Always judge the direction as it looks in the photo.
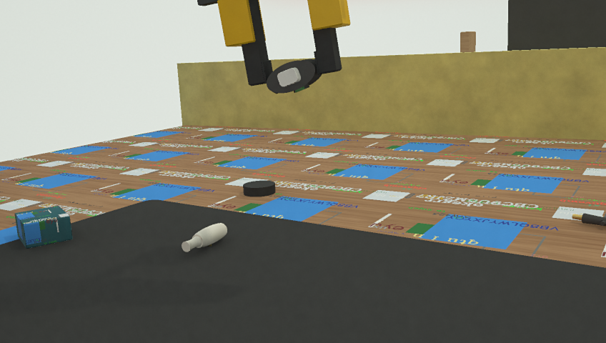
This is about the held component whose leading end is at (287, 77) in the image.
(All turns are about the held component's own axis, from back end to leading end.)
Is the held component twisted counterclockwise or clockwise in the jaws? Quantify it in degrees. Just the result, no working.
Counterclockwise, 12 deg
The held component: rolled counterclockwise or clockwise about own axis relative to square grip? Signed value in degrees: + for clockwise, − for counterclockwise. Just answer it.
-12
